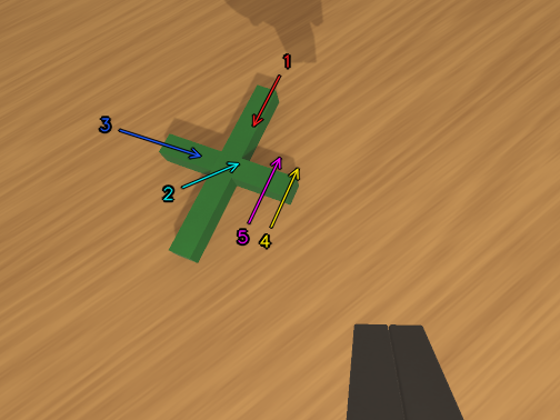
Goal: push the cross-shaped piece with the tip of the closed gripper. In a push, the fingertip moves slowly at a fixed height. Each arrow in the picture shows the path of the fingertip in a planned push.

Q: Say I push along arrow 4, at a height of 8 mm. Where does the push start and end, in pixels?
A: From (271, 227) to (297, 169)

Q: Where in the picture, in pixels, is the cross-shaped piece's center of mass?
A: (229, 168)

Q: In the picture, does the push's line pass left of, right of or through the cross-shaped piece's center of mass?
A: Right of it

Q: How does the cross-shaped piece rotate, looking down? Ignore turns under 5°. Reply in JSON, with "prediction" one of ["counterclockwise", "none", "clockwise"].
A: {"prediction": "counterclockwise"}
